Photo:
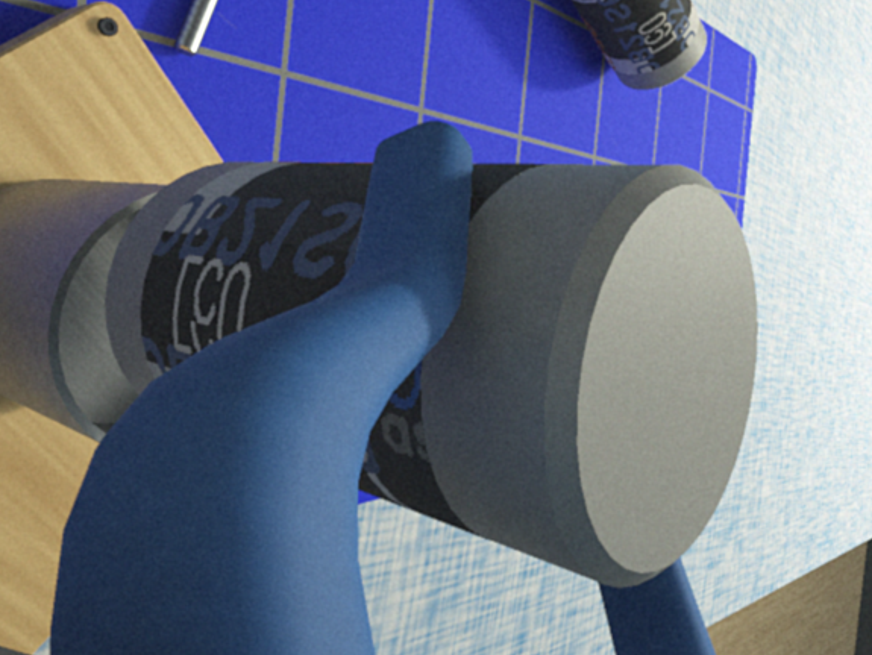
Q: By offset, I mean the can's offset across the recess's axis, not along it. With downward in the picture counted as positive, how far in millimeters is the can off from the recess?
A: -6 mm

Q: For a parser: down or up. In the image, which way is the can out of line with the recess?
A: up
